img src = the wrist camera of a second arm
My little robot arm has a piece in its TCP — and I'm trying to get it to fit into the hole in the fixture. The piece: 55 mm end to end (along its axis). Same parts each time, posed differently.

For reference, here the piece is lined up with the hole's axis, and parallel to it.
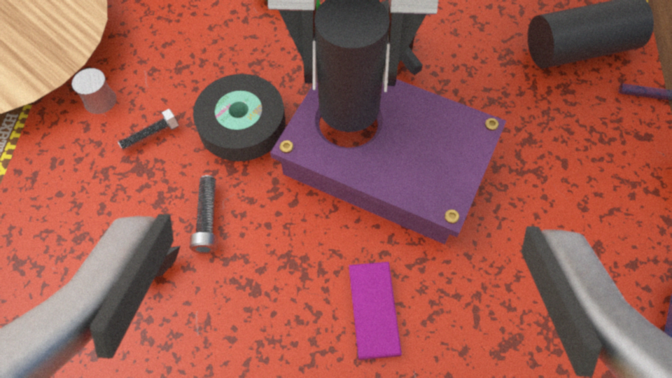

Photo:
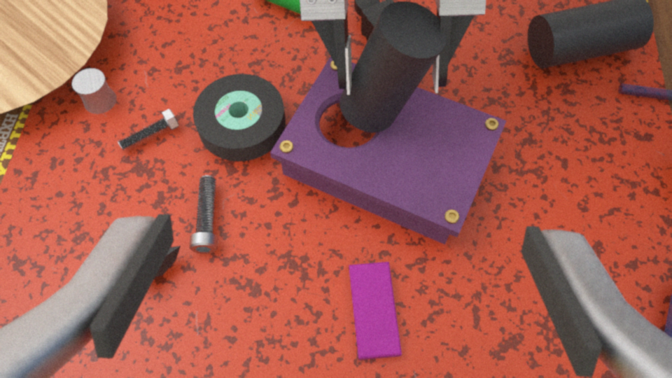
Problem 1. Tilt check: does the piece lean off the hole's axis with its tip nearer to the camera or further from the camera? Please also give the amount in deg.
0 deg
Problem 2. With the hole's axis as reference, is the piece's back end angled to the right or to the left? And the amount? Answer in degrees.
16 deg right
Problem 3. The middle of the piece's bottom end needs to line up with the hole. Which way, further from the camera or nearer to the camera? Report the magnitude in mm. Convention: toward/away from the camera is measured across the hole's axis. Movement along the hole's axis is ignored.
5 mm nearer

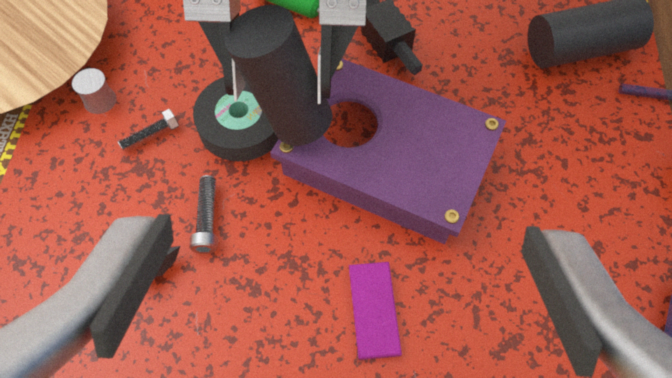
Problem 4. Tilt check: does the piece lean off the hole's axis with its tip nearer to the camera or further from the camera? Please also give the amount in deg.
6 deg nearer
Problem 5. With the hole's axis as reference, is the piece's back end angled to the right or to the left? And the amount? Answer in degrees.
15 deg left
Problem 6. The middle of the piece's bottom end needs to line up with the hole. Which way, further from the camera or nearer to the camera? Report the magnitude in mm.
6 mm further

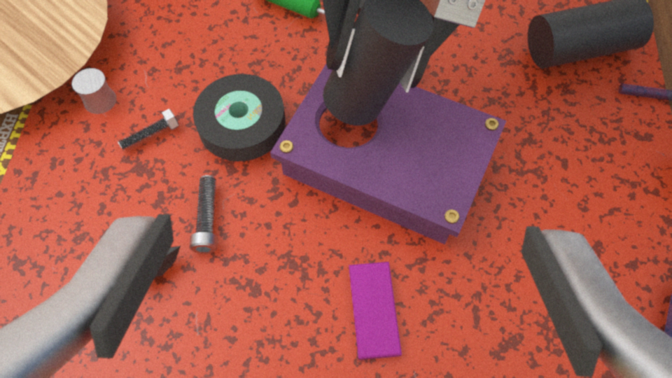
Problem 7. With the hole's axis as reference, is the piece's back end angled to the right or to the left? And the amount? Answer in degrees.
17 deg right
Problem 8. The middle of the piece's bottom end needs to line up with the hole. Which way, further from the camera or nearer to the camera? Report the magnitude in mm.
2 mm nearer

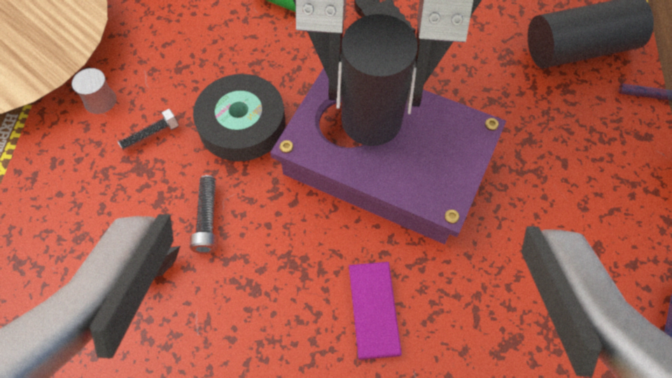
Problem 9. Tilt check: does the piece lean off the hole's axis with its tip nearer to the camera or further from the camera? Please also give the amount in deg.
5 deg further
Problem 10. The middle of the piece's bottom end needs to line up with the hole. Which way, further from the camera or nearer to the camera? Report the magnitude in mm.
4 mm further

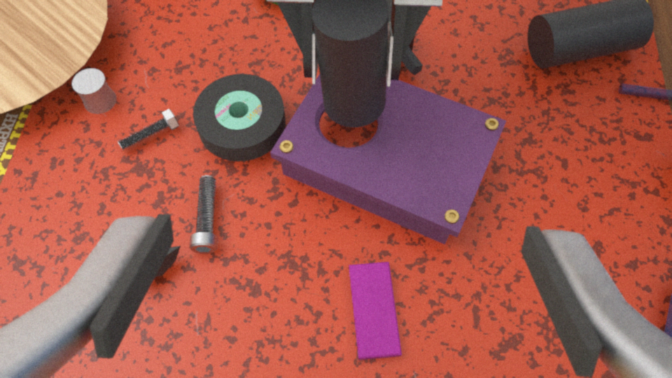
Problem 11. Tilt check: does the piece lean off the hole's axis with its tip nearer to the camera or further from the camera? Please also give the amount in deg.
0 deg
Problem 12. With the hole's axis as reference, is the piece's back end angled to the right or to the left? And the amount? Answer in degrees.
3 deg left
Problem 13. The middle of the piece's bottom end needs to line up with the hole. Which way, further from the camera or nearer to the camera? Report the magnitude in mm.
1 mm further

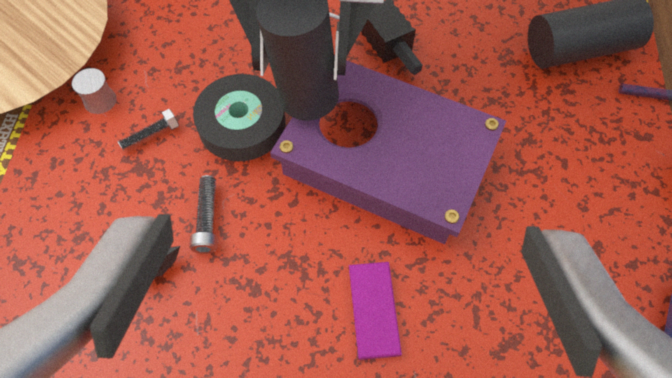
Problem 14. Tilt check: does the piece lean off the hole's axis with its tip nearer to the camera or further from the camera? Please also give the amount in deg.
0 deg
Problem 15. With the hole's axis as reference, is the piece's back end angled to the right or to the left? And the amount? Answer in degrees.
4 deg left
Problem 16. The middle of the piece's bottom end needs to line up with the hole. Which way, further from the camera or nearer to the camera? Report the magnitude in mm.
8 mm nearer

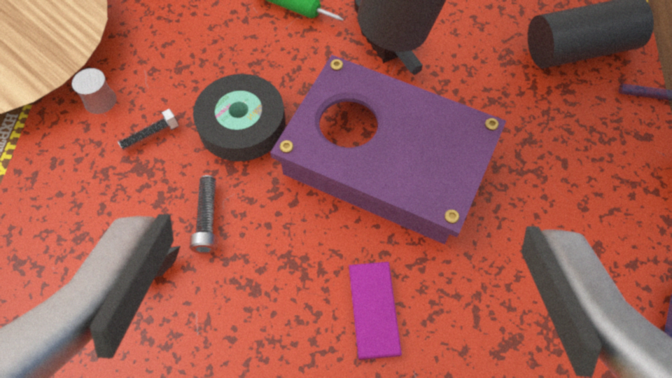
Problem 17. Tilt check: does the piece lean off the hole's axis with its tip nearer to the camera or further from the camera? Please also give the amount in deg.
0 deg
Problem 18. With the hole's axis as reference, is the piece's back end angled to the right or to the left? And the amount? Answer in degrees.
12 deg right
